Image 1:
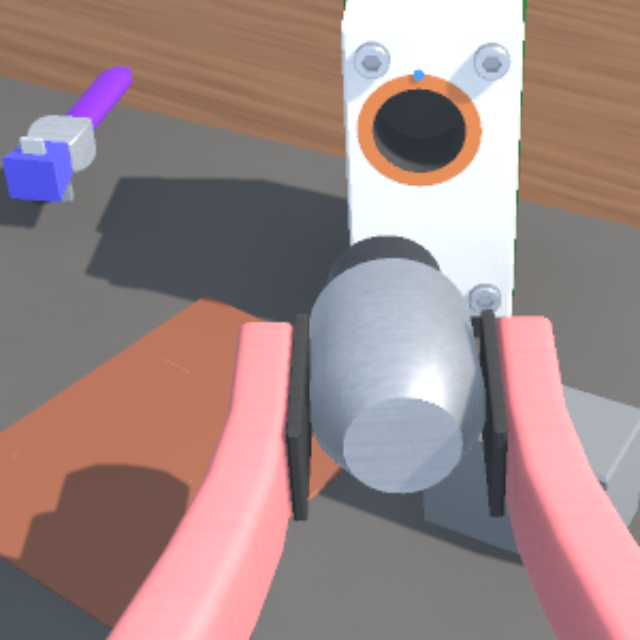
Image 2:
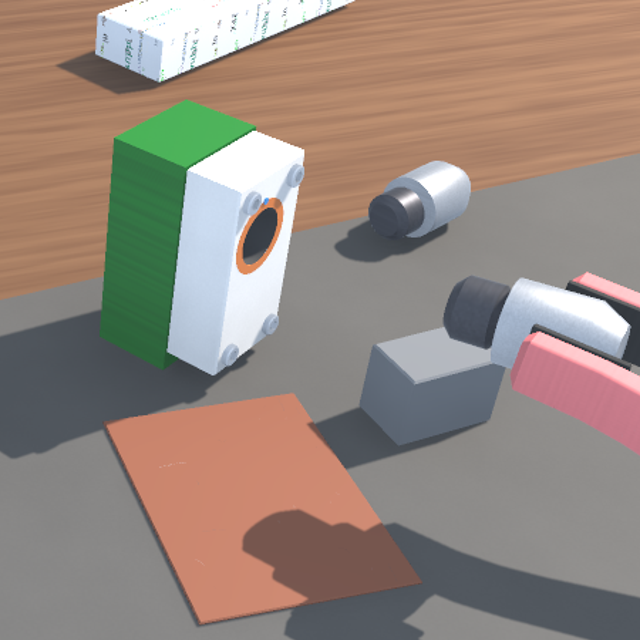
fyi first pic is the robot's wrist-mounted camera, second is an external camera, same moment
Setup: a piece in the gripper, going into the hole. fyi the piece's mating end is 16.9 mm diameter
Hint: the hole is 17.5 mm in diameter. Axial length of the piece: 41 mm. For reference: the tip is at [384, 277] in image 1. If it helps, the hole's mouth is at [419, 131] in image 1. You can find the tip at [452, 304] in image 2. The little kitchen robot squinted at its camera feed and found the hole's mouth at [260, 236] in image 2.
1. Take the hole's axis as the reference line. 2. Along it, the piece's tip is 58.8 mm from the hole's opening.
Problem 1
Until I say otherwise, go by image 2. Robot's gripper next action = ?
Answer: Tilt the piece's back end 7 degrees toward the bottom of the picture and 4 degrees toward the viewer, pivoting on its tip. Move the piece 3.7 mm toward the bottom of the picture and 5.8 mm away from the viewer. Then push it straight in.
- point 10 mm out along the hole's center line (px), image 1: [416, 157]
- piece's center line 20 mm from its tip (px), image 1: [392, 352]
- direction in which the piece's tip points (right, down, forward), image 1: [-0.06, -0.51, 0.86]
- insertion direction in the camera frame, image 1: [0.06, -0.57, 0.82]
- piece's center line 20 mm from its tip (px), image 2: [532, 327]
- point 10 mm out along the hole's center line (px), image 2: [290, 249]
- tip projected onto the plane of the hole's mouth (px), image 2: [257, 220]
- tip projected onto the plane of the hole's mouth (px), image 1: [404, 100]
